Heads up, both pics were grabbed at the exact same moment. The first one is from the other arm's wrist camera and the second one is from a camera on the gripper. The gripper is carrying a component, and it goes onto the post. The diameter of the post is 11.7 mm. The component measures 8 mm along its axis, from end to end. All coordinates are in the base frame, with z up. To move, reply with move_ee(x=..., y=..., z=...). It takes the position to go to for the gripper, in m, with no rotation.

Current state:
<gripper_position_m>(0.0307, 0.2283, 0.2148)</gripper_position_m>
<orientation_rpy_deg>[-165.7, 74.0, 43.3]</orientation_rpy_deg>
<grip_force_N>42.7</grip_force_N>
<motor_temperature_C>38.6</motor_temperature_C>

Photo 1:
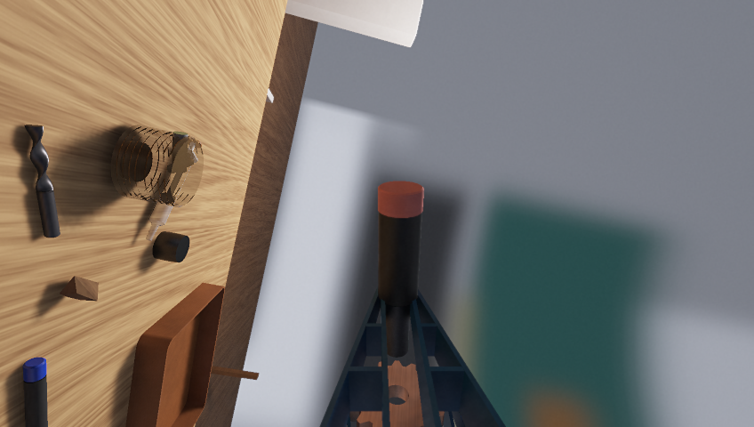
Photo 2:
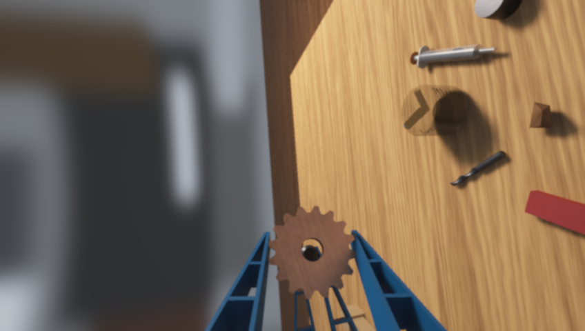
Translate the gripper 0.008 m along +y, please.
move_ee(x=0.0307, y=0.2363, z=0.2148)
